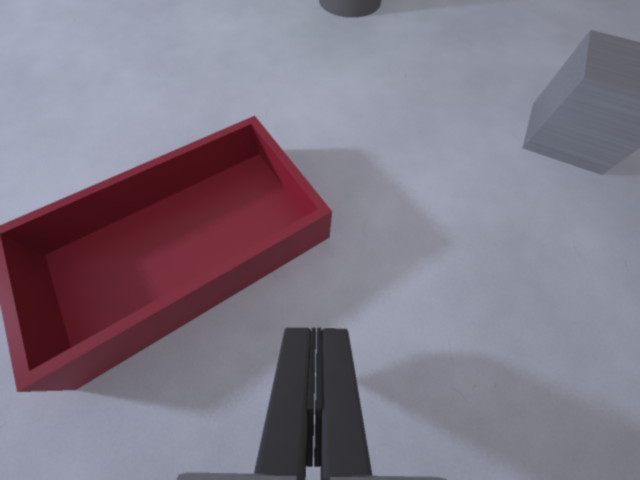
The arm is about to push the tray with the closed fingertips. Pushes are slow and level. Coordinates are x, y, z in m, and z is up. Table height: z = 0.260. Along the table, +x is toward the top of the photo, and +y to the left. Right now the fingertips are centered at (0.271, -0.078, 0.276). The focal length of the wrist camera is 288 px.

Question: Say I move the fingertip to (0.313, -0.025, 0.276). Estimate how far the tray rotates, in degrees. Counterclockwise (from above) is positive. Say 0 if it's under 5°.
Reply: 0
